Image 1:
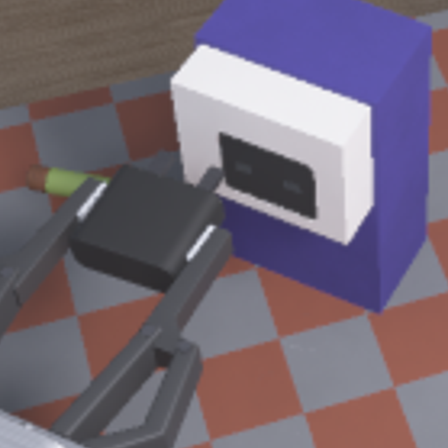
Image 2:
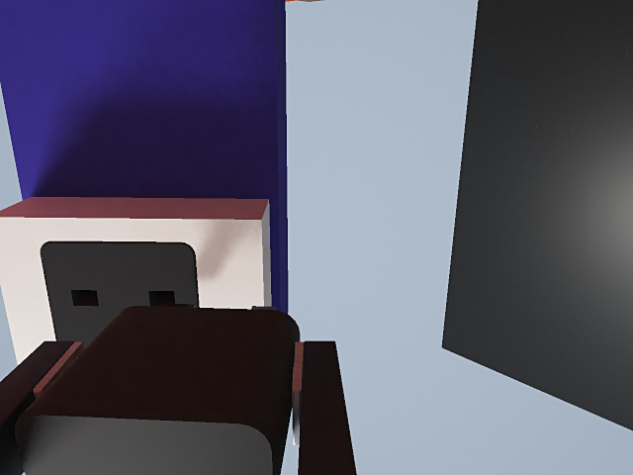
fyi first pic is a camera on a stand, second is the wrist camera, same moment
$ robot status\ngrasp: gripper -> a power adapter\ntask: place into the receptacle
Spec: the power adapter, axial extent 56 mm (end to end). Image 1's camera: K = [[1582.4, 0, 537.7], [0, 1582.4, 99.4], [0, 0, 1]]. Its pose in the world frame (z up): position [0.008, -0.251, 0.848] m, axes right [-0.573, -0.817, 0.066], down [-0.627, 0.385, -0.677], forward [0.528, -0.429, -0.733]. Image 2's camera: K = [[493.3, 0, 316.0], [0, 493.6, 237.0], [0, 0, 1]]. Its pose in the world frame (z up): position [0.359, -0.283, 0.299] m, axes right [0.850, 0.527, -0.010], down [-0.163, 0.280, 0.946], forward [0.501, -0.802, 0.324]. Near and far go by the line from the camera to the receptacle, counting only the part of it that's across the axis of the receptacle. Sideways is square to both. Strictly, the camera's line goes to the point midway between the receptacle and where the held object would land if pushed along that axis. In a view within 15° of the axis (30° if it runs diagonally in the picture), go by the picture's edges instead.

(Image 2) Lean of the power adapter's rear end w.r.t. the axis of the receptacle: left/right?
left
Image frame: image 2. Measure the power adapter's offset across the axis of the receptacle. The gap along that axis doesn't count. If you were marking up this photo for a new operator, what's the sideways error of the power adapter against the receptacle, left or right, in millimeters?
Right, 25.6 mm
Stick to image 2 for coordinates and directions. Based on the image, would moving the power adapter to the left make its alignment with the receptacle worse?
No
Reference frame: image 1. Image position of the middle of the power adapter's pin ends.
(193, 161)
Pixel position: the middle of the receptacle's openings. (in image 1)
(267, 177)
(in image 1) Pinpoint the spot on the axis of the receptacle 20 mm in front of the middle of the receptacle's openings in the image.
(241, 212)
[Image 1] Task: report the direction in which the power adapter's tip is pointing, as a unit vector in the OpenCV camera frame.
[0.33, -0.68, 0.65]
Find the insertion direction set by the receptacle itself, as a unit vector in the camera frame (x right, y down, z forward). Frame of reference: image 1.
[0.39, -0.66, 0.64]
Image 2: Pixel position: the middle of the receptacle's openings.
(123, 298)
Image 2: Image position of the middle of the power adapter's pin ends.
(224, 310)
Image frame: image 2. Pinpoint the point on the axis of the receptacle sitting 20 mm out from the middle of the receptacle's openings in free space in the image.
(93, 334)
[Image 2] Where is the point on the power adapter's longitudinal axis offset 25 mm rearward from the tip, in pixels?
(198, 361)
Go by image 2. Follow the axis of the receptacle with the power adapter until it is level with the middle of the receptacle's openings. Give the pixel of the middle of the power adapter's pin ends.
(228, 300)
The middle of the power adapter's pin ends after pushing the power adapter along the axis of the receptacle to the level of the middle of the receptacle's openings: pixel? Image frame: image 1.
(201, 150)
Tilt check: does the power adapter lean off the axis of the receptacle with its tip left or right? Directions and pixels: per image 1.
left
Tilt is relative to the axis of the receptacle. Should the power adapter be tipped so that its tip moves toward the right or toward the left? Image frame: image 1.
Its tip should move toward the right.
